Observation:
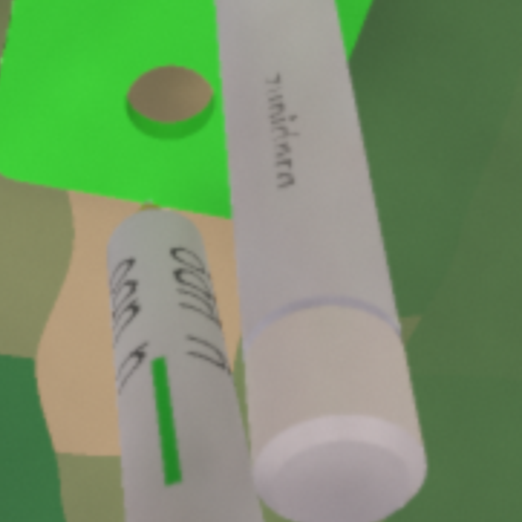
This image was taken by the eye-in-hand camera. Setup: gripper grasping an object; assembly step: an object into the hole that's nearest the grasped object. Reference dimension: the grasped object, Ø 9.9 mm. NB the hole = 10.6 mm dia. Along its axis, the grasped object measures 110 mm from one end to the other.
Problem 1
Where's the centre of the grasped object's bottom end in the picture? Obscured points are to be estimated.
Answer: [148, 204]
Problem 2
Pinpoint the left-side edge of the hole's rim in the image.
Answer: [125, 105]
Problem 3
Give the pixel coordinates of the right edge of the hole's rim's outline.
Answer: [215, 102]
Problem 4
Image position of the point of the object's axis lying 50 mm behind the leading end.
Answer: [185, 463]
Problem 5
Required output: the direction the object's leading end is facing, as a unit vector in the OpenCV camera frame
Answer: [0.00, -0.46, 0.89]
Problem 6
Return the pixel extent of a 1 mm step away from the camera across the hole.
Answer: 7.1
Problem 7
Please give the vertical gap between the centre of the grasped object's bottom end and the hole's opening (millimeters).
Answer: 18.5 mm
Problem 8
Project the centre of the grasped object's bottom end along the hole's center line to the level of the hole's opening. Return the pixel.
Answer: [147, 107]
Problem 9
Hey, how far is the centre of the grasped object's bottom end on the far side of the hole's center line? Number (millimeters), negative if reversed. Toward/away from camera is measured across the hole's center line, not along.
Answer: 0.4
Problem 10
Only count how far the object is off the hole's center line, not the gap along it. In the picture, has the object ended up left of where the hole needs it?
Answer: Yes
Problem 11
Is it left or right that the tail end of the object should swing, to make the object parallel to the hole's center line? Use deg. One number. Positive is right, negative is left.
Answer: -3
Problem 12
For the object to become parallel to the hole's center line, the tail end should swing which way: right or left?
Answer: Left
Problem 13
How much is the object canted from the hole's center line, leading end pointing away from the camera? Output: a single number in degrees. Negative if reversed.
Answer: 15
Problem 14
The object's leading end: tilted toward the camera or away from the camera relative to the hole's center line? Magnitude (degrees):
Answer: Away, 15 degrees
